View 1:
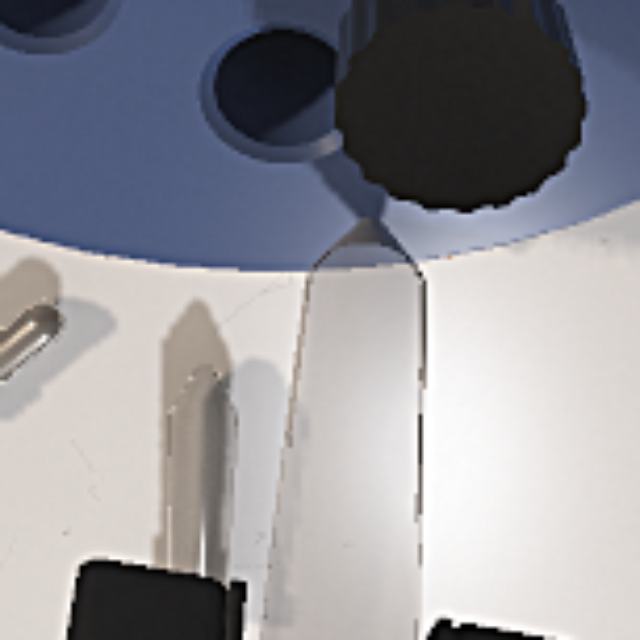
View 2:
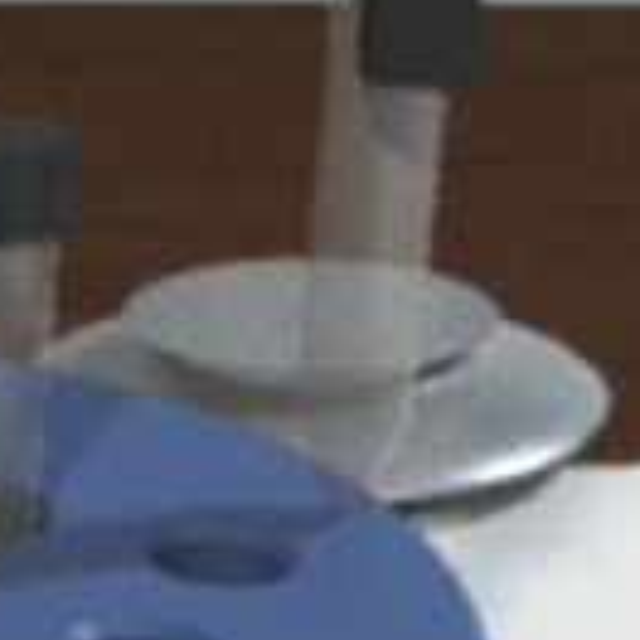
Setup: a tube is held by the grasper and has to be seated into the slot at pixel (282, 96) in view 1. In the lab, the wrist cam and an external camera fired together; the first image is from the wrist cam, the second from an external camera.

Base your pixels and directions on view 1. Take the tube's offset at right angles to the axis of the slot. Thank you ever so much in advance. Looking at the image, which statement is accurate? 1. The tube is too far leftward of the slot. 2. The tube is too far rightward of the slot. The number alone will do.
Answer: 2

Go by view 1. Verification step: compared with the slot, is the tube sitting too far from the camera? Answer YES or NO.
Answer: YES

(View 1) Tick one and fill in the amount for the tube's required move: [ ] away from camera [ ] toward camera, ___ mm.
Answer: Toward camera, 16.4 mm

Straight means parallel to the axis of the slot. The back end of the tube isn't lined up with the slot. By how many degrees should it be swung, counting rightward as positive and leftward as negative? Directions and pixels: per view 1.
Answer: +2°

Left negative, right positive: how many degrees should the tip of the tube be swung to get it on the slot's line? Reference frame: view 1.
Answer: -2°
